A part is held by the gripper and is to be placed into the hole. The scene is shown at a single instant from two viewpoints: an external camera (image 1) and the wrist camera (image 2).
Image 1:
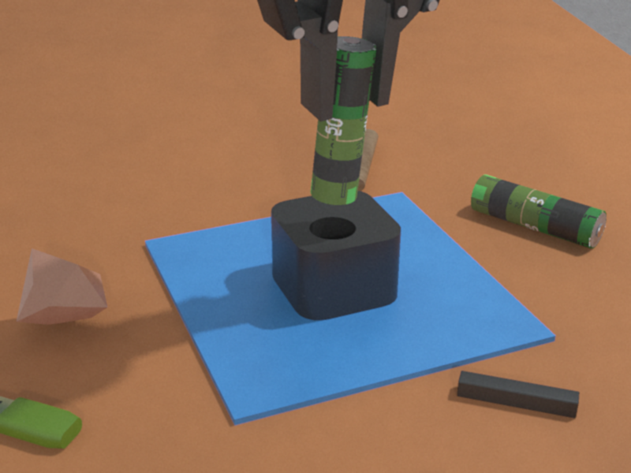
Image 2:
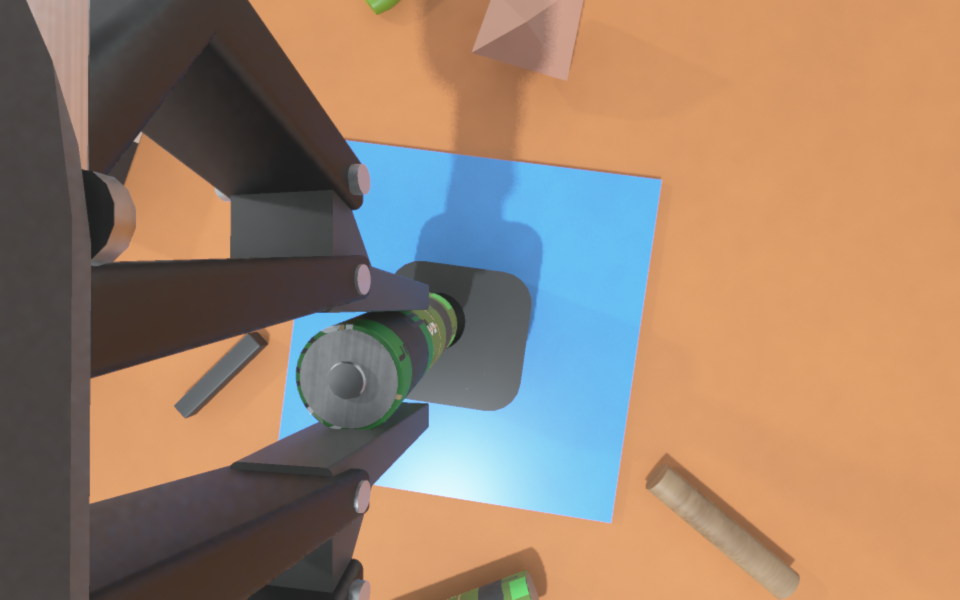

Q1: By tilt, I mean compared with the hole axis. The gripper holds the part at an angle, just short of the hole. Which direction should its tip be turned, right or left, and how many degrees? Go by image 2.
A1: Left, 2 degrees
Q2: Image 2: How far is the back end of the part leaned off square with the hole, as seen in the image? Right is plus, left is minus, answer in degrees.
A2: -2°
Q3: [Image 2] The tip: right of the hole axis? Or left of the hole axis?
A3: Left
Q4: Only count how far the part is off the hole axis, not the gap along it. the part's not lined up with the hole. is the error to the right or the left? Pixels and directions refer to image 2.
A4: to the left
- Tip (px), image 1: [333, 194]
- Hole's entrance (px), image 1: [332, 228]
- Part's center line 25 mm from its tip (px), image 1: [339, 143]
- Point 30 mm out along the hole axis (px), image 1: [333, 169]
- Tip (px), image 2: [425, 323]
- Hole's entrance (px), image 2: [436, 321]
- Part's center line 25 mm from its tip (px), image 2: [407, 337]
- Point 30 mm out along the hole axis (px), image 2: [422, 327]
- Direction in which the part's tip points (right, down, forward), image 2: [0.10, -0.10, 0.99]
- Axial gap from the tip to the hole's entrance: 18 mm
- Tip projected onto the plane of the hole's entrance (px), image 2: [433, 320]
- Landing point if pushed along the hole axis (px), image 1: [333, 229]
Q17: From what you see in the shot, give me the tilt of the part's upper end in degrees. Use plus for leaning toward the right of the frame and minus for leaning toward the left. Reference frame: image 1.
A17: 5°
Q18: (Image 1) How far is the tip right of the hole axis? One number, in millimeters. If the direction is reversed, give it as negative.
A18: 0
